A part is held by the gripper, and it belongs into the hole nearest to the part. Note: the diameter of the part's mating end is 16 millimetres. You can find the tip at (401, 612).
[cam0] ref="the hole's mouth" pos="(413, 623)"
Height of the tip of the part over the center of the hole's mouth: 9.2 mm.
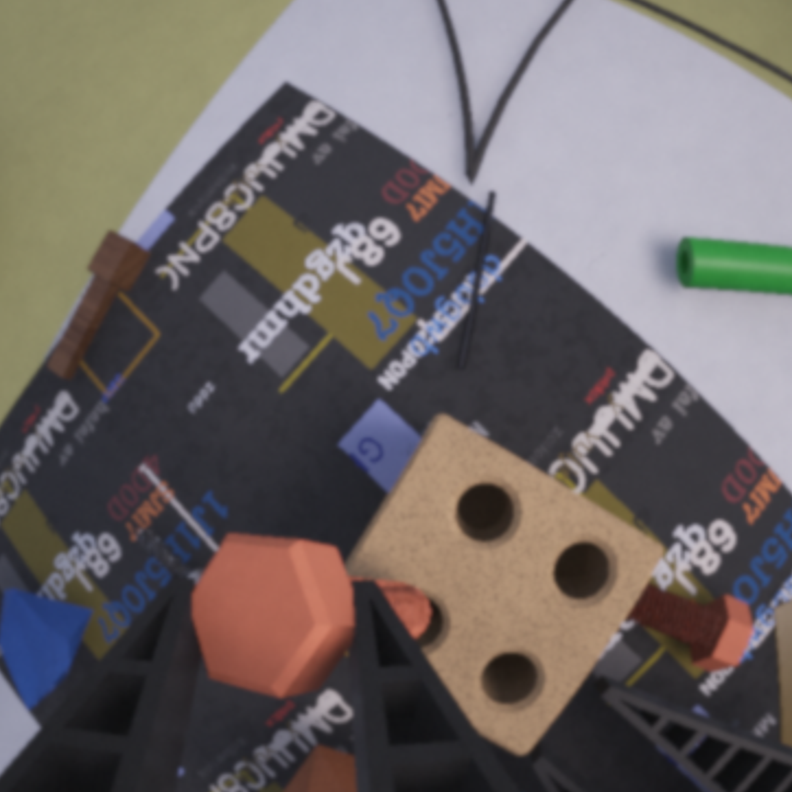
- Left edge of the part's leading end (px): (376, 611)
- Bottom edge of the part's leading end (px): (398, 639)
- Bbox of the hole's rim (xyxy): [384, 595, 443, 651]
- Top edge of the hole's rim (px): (414, 594)
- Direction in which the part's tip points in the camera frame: [0.51, 0.31, 0.81]
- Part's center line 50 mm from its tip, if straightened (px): (369, 678)
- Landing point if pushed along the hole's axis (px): (405, 604)

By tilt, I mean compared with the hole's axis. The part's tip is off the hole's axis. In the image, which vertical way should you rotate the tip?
Up

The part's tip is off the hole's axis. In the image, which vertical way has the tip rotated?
Down

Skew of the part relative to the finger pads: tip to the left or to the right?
Right

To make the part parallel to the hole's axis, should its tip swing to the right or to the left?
Left

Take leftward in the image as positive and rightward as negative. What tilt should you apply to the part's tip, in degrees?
15°

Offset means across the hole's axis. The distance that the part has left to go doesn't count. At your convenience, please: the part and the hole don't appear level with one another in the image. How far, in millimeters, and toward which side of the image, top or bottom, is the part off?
Toward the top, 5 mm

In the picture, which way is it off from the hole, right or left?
left

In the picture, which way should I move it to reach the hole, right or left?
right
